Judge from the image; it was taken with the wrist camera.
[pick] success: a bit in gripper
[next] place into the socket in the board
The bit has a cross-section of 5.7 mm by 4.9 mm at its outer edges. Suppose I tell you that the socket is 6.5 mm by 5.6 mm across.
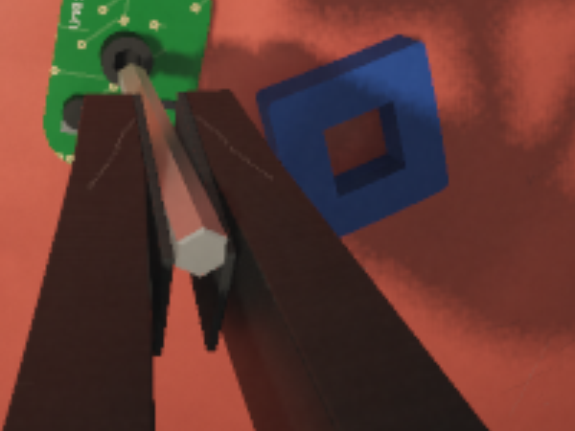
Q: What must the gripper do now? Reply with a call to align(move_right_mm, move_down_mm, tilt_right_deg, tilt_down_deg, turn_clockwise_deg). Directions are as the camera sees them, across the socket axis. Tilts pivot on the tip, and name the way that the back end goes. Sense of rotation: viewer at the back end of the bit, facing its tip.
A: align(0.1, -0.3, 0, 0, 9)
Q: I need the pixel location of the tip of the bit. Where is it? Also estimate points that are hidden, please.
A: (132, 76)
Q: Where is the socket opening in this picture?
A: (127, 62)
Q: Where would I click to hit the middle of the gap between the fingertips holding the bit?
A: (155, 139)
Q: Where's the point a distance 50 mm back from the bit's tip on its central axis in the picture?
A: (171, 176)
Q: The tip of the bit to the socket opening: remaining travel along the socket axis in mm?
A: Hard to tell from nearly end-on: about 6 to 21 mm. A look from the side would settle it.
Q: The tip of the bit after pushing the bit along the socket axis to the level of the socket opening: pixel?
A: (127, 63)
